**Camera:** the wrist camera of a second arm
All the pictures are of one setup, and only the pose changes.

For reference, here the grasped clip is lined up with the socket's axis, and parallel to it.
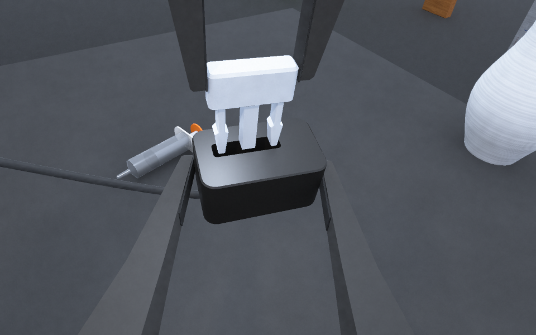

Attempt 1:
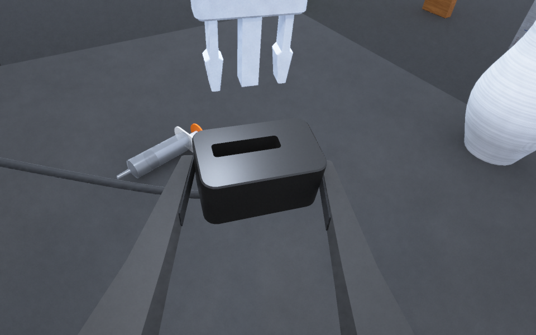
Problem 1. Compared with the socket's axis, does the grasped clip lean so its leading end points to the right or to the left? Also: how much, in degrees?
1° right
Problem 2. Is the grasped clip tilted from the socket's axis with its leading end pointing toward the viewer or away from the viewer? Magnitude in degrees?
0°
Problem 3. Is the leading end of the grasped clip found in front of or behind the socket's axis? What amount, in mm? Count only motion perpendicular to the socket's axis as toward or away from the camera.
5.3 mm in front
